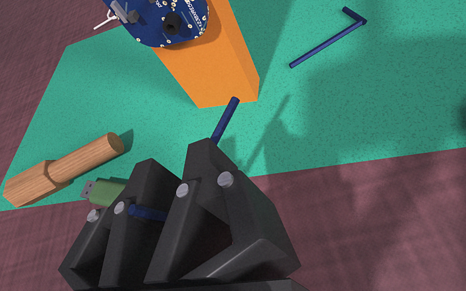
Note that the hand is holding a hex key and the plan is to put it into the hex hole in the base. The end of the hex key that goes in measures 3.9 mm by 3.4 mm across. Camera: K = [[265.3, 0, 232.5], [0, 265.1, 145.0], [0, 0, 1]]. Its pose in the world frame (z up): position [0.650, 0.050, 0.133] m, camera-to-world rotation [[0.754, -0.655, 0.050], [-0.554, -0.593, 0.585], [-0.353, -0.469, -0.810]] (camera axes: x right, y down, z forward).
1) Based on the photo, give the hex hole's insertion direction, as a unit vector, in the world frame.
[0.69, 0.72, 0.00]

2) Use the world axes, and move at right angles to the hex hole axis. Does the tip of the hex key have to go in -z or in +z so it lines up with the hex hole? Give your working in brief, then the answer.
Move right ≈ -32.9 mm, along [0.58, -0.56, -0.59]
Move away from the camera ≈ -1.9 mm, along [-0.43, 0.41, -0.81]
z: -32.9 × -0.59 + -1.9 × -0.81 = 21.0 mm
=> +z

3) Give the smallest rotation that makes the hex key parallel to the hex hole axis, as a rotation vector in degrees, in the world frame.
[-7, 6, 26]

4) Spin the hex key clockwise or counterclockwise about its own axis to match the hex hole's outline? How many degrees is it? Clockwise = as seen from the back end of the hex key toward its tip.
Can't tell exactly from this view: probably between 40 deg clockwise and 7 deg clockwise. I'd look again from closer, or from another side.

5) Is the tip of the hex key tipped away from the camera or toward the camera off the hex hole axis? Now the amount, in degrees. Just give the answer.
toward, 23 deg

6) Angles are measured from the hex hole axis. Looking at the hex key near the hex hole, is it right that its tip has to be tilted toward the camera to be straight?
No

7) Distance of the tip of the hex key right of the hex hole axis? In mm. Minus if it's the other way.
32.9

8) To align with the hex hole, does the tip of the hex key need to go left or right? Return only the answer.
left

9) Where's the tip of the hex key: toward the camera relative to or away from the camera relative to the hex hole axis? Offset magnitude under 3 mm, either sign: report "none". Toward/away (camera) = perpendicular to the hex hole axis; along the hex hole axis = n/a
none

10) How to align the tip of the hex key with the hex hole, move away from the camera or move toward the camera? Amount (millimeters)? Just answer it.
toward, 1.9 mm
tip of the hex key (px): [236, 98]
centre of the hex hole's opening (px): [170, 28]
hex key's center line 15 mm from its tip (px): [219, 130]
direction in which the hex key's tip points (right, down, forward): [0.45, -0.88, 0.12]
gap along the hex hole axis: 25.7 mm
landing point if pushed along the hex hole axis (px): [242, 53]
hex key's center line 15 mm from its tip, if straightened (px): [231, 129]
